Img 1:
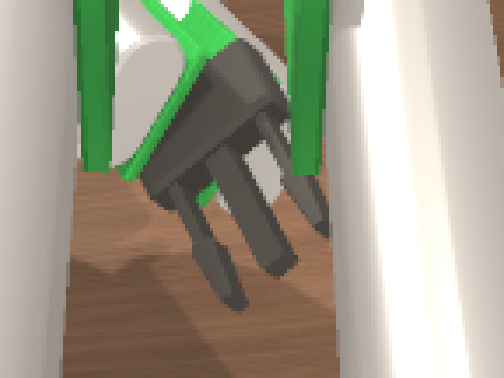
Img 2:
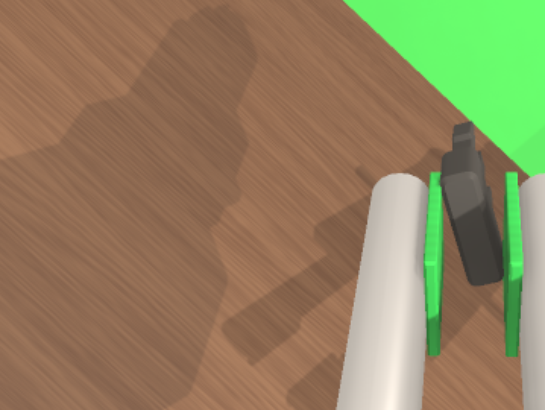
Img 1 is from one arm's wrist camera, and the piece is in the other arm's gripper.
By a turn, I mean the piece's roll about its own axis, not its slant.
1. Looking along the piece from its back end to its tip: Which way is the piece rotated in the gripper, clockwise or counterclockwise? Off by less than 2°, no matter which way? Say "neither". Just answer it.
Counterclockwise
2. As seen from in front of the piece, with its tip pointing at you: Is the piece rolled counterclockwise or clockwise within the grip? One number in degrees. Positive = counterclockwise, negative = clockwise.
-15
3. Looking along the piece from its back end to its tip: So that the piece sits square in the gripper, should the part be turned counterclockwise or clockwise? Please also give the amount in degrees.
15° clockwise
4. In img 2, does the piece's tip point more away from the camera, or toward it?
Away
